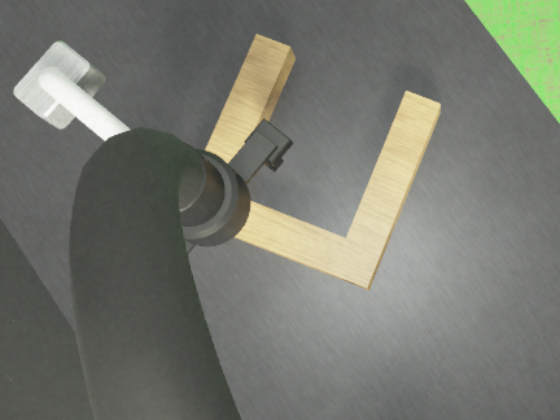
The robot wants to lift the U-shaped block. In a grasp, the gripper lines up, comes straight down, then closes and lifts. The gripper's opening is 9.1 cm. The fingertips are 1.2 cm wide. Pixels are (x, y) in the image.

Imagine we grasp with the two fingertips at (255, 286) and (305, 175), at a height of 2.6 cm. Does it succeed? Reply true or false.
true
